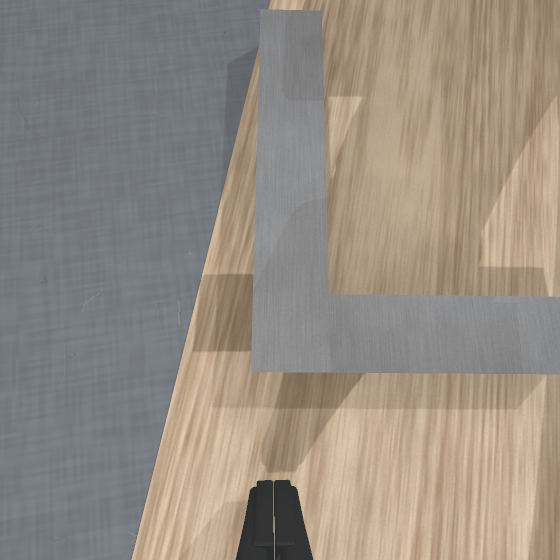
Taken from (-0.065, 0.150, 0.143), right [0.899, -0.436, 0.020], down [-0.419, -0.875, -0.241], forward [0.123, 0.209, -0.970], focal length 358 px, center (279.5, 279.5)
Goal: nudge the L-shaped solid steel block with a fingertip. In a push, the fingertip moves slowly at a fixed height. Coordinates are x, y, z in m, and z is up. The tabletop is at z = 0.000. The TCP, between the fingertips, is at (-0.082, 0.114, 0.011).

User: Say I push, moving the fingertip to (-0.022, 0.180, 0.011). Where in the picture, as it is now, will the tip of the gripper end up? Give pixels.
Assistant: (341, 248)

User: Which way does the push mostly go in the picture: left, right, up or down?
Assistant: up

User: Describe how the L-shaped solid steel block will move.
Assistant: It slides along with almost no turn.
